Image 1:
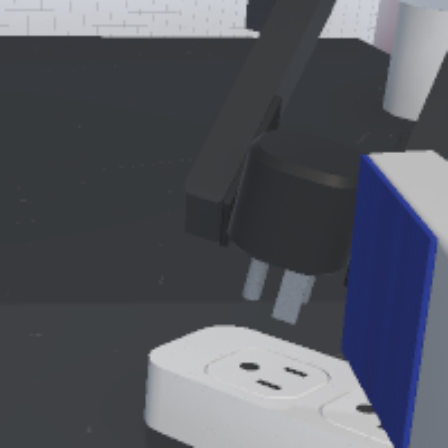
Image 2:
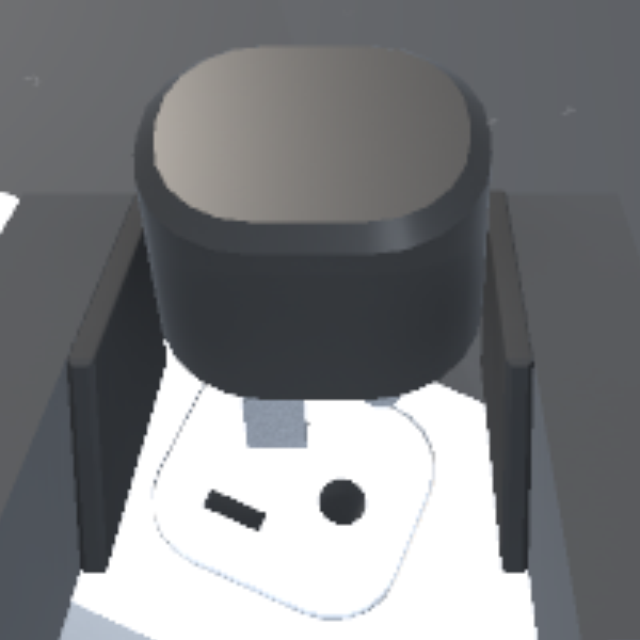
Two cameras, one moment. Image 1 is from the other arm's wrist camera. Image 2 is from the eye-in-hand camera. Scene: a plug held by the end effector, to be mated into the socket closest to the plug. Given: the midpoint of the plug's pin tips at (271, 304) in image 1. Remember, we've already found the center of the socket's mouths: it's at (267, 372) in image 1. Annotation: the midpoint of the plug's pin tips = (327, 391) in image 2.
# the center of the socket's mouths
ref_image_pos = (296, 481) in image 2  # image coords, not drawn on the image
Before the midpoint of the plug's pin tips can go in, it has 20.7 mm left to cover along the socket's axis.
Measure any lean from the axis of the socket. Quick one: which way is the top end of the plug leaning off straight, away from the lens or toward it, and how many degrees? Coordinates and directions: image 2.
Away from the lens, 4°

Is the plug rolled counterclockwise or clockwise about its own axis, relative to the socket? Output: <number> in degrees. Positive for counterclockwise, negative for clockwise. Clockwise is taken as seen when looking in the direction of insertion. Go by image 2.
21

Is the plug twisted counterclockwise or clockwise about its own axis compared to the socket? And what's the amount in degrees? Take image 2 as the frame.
21° counterclockwise

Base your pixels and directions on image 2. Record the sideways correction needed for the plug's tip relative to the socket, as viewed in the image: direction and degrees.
Left, 11°

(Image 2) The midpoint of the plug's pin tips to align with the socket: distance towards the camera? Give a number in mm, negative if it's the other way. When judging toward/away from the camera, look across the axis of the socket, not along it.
2

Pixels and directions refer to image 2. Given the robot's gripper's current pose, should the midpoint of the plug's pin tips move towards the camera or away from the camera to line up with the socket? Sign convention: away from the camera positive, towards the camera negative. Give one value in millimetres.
-2
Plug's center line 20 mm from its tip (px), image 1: (291, 237)
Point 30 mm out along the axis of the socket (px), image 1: (280, 269)
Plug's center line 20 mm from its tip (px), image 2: (321, 283)
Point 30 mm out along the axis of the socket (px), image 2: (331, 369)
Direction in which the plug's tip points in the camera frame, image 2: [0.00, 0.68, 0.73]
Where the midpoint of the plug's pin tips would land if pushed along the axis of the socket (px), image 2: (304, 466)
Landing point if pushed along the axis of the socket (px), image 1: (262, 374)

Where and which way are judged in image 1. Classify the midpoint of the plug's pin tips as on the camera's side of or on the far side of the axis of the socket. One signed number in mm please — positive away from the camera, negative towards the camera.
-2

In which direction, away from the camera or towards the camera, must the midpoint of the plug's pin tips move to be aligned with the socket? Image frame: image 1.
Away
